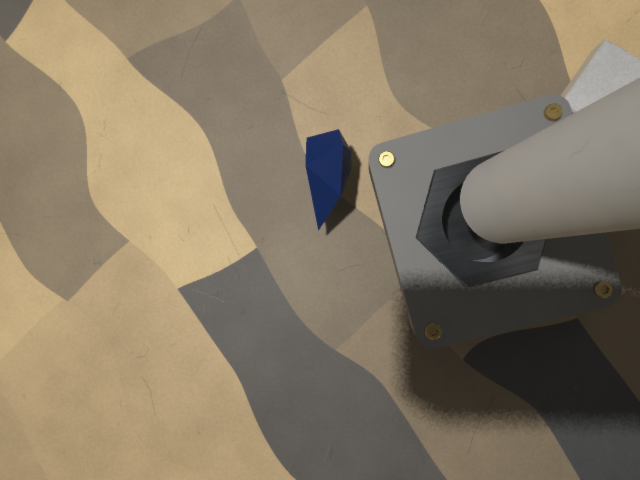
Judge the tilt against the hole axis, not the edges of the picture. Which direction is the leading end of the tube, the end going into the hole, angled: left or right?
left
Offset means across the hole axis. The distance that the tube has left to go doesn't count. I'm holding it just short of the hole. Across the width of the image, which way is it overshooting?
To the right.
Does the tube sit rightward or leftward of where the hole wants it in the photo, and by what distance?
Rightward, 3.1 mm
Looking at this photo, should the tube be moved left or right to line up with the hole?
It should be moved left.
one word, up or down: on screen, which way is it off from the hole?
up
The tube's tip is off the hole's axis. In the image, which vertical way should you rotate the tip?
Up
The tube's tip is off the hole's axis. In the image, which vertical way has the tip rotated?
Down
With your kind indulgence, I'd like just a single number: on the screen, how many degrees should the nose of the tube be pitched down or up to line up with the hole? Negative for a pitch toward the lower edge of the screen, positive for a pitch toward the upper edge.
+3°
